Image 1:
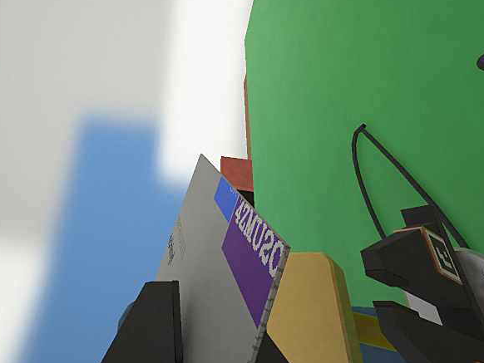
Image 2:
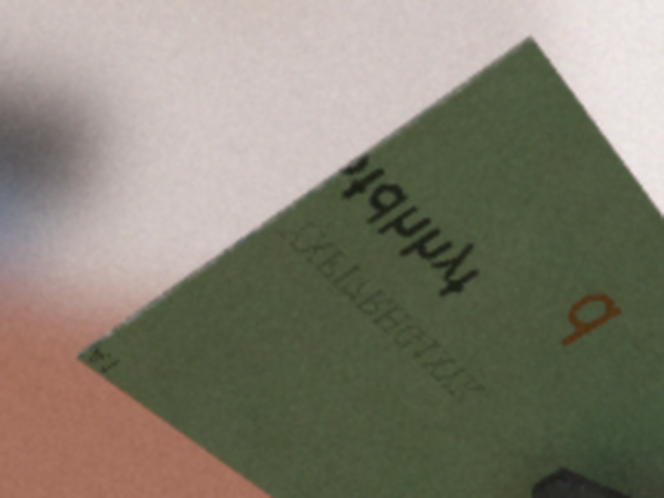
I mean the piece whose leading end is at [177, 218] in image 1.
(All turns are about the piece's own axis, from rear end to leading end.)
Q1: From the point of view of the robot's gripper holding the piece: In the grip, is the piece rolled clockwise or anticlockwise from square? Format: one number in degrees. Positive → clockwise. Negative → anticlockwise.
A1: 21

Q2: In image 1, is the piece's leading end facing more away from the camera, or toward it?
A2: Away
